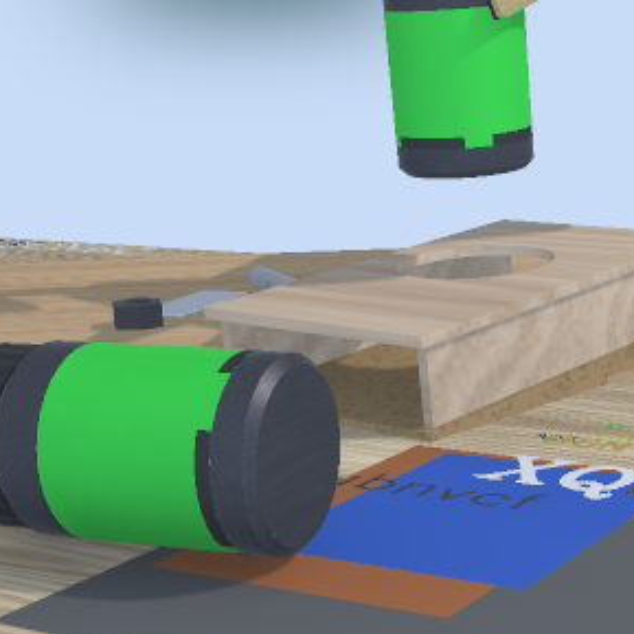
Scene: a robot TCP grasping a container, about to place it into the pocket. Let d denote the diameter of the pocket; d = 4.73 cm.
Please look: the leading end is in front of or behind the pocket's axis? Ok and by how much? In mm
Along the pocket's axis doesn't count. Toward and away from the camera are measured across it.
Hard to tell from this view: somewhere between 4.0 mm in front and 10.0 mm behind. I'd look again from closer, or from another side.
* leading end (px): [466, 168]
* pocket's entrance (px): [475, 261]
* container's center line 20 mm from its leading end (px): [461, 97]
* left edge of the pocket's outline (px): [396, 267]
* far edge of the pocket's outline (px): [474, 246]
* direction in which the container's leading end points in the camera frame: [0.06, 0.93, 0.36]
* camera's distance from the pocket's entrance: 47.3 cm
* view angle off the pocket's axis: 79 deg
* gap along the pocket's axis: 27.4 mm
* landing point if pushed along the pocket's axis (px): [474, 262]
